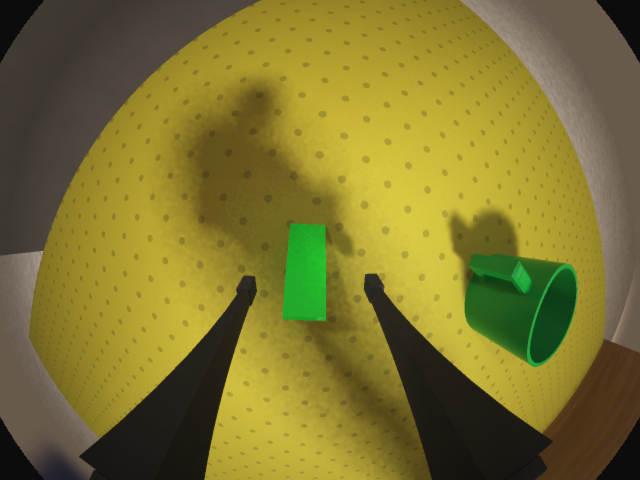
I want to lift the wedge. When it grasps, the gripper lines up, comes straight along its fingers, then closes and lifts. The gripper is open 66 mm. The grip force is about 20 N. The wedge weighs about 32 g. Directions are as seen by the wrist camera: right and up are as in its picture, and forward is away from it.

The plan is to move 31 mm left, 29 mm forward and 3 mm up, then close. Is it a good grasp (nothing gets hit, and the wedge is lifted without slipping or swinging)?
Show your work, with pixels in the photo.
Open fingertips: (227, 271) and (314, 271)
Their height above the table: 7 mm
Way in: a finger hits the wedge at (318, 302).
Answer: No.
